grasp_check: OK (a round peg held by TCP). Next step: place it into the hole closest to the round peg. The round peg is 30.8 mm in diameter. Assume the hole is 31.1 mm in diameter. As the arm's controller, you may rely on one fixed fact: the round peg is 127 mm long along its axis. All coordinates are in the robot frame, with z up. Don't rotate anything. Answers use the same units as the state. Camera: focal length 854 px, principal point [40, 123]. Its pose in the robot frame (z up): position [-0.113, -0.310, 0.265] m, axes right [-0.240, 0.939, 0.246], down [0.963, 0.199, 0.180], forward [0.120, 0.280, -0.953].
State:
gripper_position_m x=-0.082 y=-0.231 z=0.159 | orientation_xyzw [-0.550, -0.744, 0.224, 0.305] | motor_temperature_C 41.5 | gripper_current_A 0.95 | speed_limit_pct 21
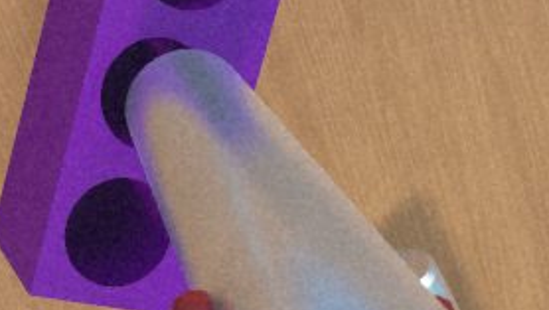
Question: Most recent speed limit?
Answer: 21%
